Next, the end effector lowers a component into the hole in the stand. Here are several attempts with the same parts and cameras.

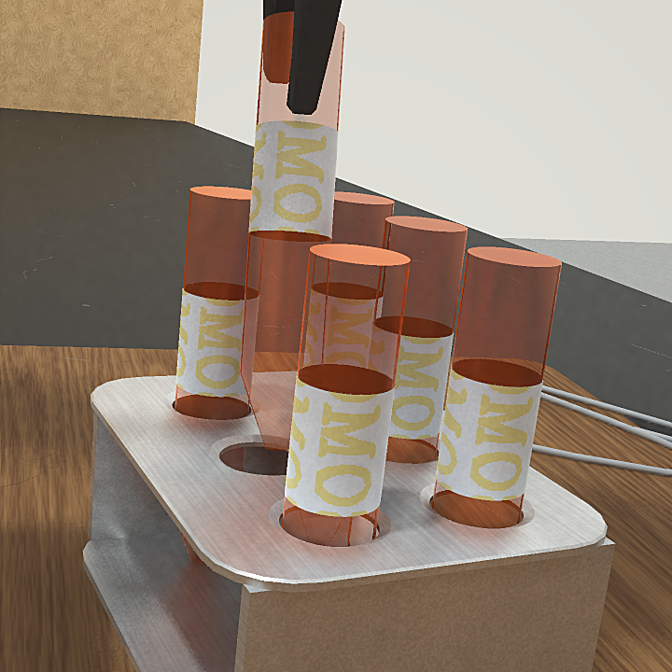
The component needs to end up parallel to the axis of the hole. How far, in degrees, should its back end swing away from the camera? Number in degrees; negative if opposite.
-17

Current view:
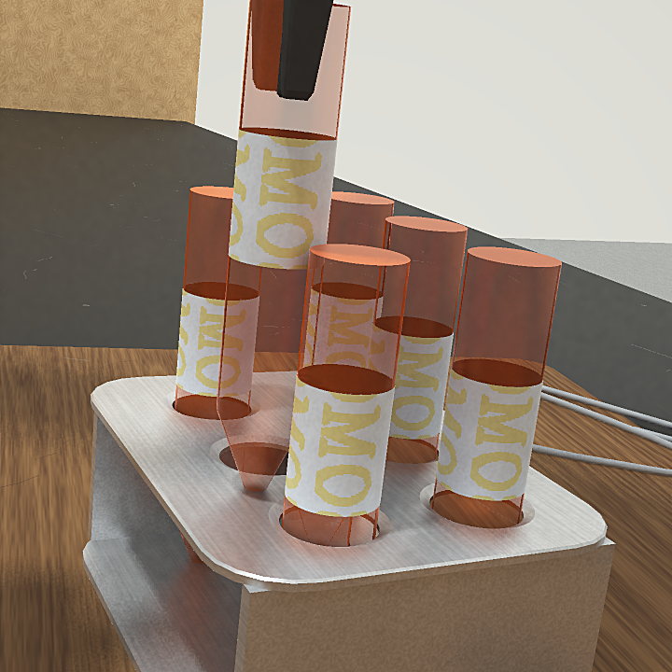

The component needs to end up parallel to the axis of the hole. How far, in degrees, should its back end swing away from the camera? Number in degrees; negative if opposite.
0

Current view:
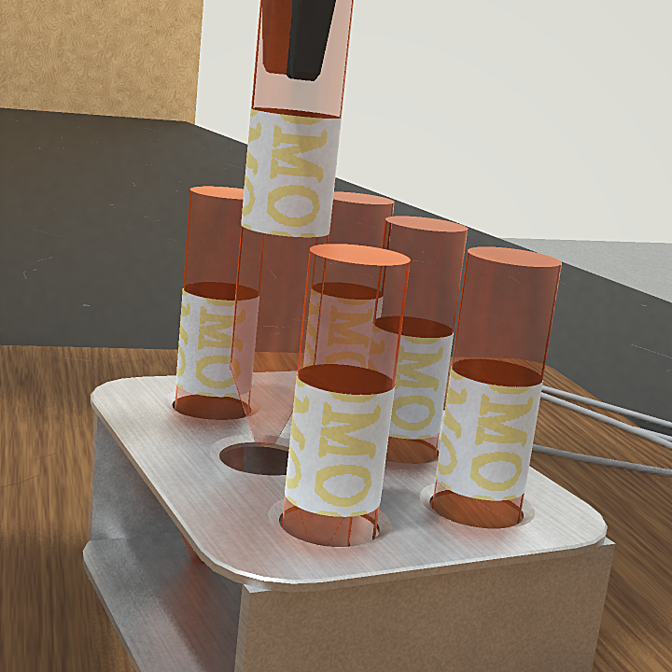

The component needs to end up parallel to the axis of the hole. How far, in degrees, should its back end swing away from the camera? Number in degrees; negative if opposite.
0

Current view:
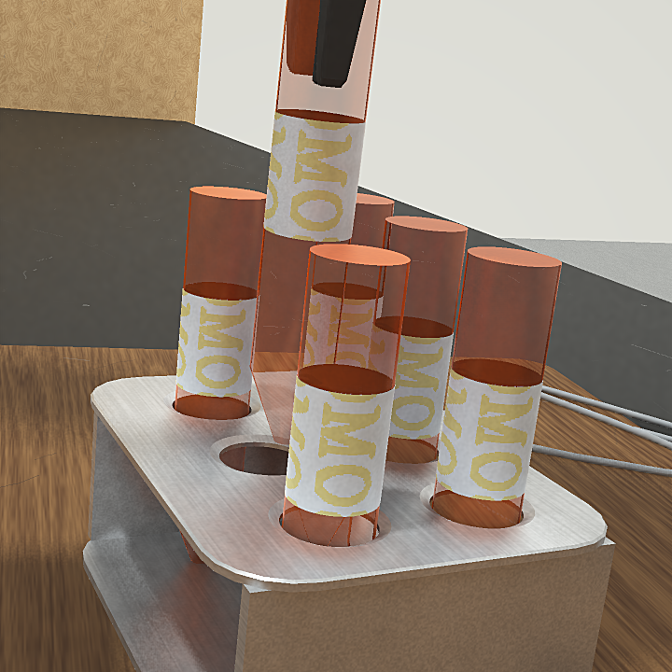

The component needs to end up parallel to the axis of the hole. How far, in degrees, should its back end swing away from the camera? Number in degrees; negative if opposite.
2

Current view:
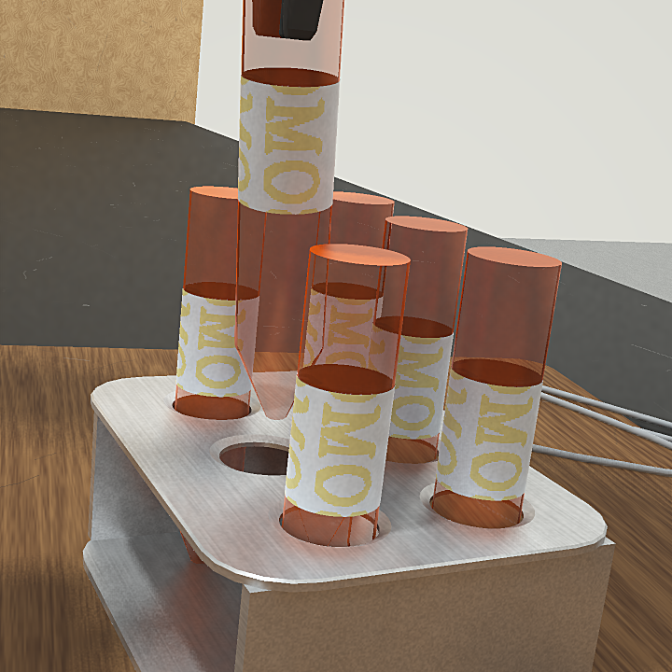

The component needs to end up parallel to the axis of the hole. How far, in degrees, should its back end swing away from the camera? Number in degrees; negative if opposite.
9

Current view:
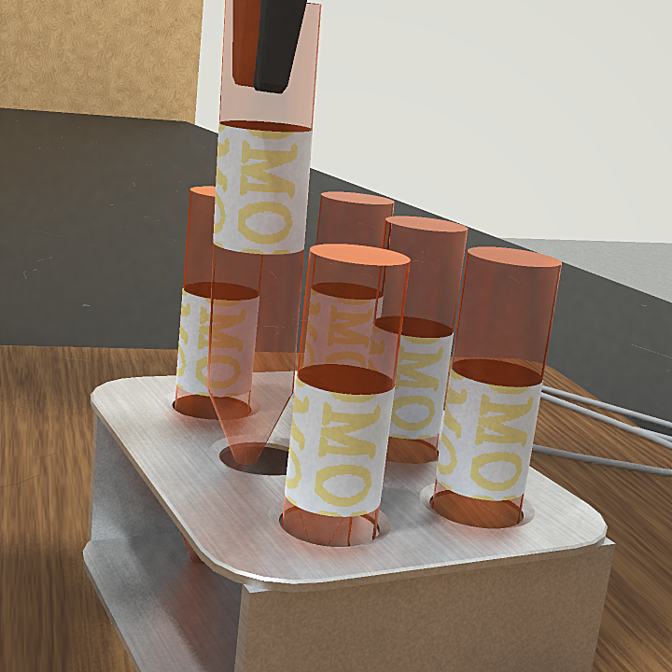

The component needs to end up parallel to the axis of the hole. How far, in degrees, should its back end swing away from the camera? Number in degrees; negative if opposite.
1

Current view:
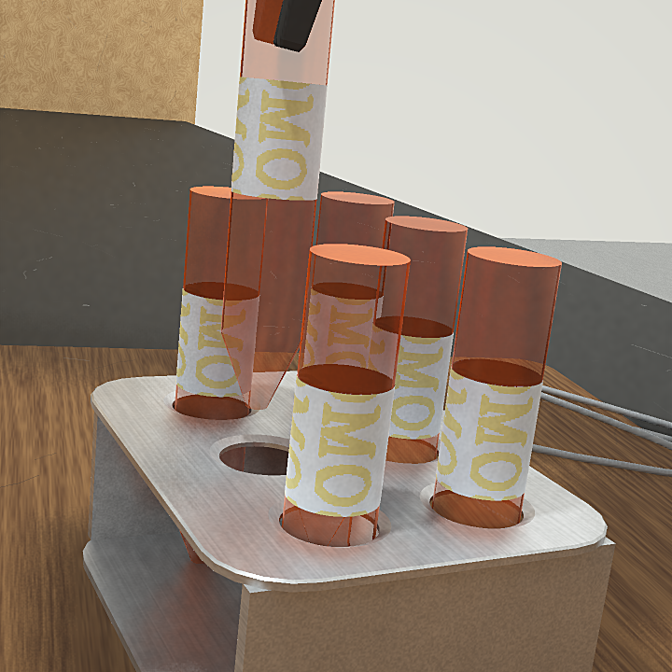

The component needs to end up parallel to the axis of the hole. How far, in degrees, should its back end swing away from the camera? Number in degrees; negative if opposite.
-2
